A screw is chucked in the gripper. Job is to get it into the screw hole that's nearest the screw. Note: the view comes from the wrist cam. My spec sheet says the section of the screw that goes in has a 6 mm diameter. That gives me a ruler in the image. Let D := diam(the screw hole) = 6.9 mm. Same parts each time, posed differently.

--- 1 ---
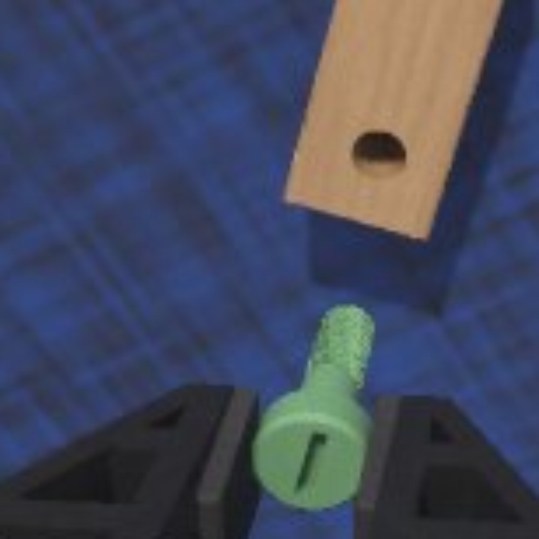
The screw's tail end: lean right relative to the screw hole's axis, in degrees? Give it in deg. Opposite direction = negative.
0
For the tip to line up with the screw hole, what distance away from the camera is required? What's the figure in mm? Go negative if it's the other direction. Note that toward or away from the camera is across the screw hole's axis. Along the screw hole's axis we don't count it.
-8.0
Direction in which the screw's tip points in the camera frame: [-0.04, -0.44, 0.90]

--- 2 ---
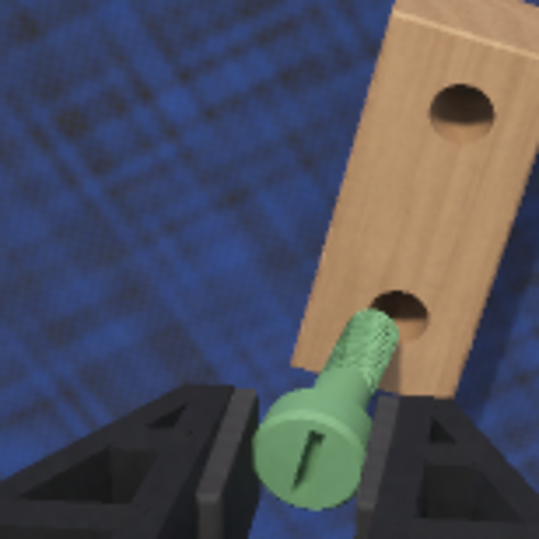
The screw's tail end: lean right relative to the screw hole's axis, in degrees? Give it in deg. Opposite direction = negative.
-7
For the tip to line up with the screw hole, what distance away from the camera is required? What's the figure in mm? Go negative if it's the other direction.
-1.0
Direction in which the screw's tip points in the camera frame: [0.07, -0.42, 0.91]
